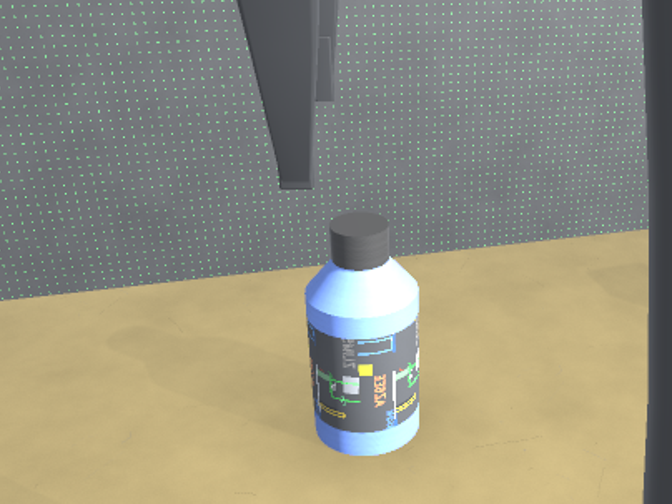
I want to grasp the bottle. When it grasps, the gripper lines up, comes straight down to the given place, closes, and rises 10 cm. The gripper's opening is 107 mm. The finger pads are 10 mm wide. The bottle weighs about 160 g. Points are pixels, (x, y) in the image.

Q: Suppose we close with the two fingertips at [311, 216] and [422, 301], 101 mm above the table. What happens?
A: It's held firmly, and lifts cleanly.
